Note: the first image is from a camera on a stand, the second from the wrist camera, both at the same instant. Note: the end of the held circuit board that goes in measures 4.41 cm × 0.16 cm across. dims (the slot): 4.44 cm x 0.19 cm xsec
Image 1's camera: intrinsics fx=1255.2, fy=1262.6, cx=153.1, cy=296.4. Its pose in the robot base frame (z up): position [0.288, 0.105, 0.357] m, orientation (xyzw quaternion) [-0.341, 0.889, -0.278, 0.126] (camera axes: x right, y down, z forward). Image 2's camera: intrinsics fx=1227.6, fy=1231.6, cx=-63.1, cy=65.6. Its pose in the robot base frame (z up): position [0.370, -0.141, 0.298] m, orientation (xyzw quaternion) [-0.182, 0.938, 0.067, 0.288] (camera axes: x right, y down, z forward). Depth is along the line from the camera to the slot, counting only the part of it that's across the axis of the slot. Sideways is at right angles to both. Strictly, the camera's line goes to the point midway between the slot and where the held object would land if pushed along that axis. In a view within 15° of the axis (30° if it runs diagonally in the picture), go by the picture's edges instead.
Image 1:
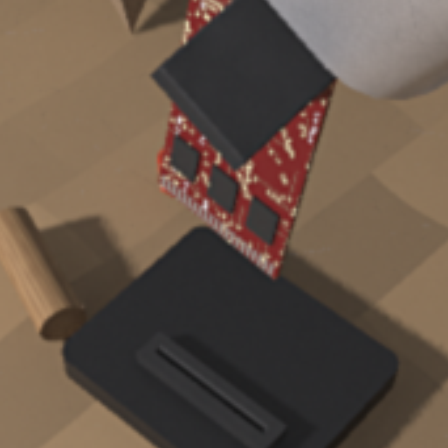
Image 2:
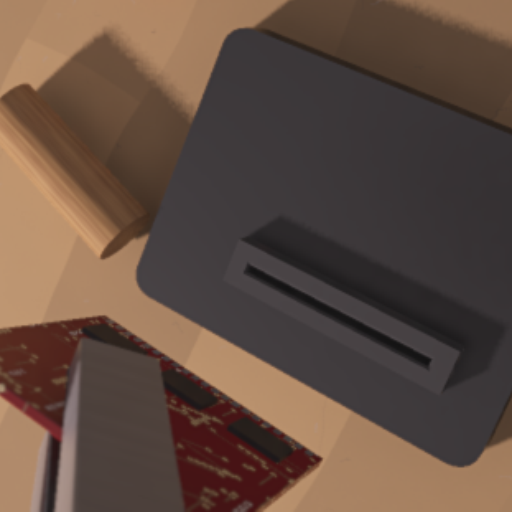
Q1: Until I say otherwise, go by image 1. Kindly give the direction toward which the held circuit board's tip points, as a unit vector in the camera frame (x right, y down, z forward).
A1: [-0.12, 0.66, 0.74]
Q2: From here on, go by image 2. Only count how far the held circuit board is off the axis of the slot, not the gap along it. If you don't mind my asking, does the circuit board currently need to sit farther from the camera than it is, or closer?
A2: farther
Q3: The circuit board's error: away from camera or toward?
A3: Toward the camera.
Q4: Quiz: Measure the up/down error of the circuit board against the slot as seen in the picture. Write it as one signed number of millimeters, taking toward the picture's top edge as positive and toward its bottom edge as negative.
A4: +1 mm
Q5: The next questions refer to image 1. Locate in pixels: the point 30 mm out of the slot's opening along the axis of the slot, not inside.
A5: (210, 335)
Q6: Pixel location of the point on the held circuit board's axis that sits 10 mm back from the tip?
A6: (223, 202)
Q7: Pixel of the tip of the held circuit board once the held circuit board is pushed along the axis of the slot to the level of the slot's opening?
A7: (215, 384)
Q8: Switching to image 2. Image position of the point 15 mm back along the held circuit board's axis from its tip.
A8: (182, 395)
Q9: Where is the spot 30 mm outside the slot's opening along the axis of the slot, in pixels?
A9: (292, 340)
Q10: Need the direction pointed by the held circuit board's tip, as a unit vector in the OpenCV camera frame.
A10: [0.46, 0.13, 0.88]
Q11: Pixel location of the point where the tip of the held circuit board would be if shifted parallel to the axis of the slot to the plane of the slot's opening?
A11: (339, 305)
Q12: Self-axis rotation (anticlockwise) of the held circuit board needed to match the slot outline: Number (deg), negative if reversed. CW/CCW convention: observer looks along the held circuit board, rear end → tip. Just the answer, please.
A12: 4.0
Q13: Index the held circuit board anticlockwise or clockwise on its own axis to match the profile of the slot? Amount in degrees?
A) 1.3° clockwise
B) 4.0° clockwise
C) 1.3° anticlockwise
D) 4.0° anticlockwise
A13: D
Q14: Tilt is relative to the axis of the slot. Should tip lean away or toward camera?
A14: toward
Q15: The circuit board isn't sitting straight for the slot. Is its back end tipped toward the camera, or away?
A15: Toward
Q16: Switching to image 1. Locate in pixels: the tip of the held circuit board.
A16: (216, 229)
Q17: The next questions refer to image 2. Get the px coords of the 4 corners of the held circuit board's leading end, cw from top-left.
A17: (106, 315), (321, 457), (317, 465), (102, 323)
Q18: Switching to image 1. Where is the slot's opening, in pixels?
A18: (210, 388)
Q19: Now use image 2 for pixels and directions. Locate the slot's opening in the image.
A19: (335, 314)
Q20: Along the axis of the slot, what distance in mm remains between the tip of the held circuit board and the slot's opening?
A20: 79 mm
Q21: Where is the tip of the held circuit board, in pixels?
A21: (207, 387)
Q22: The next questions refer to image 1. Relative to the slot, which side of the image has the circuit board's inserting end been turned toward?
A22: Left
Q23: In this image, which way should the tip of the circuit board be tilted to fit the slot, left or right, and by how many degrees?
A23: Right, 8.9 degrees
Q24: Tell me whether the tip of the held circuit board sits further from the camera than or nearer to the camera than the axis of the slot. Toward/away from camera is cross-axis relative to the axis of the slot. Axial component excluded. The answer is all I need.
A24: Further
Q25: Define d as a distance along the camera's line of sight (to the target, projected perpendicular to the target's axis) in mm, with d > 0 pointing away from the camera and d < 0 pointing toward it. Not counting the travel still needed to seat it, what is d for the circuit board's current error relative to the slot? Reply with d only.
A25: 2
